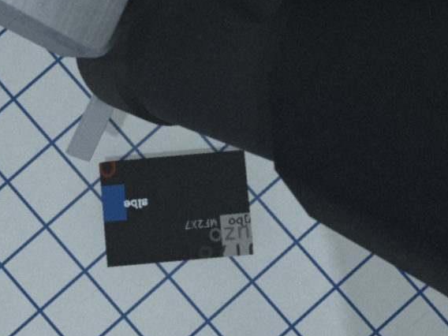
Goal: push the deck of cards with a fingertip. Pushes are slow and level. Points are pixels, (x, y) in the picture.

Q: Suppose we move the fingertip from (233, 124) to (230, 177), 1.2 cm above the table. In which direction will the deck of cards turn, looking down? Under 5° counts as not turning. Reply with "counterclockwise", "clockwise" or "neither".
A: clockwise
